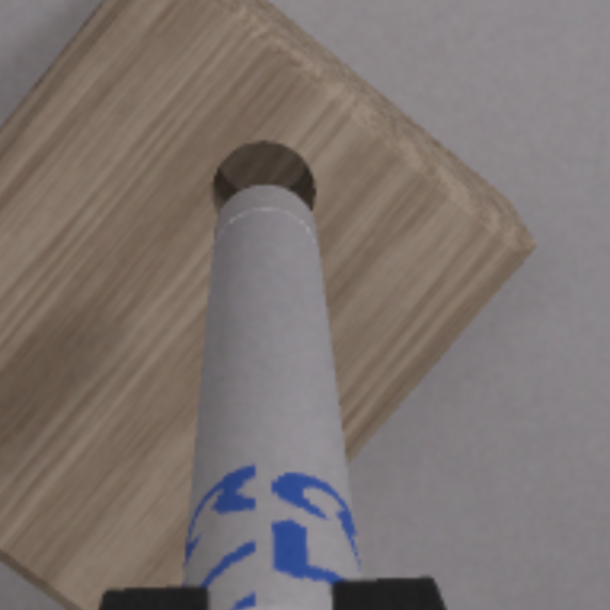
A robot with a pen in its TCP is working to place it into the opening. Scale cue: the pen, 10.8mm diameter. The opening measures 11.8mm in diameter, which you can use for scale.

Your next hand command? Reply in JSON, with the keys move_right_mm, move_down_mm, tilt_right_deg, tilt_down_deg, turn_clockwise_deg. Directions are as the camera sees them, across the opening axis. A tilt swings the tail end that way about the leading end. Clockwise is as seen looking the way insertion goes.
{"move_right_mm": 0.0, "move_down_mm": -0.4, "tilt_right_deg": 0, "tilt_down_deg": 0, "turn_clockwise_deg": 0}

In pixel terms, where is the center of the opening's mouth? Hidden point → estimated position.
(263, 192)

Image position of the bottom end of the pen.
(265, 233)

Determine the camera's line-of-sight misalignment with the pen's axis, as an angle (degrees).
12°

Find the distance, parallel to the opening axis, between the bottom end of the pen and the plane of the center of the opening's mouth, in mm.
Unclear from nearly end-on: about 6 to 32 mm. A side view would help.

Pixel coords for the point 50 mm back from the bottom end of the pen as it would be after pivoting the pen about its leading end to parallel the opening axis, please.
(270, 362)

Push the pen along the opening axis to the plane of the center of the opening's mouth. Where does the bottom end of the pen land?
(264, 195)
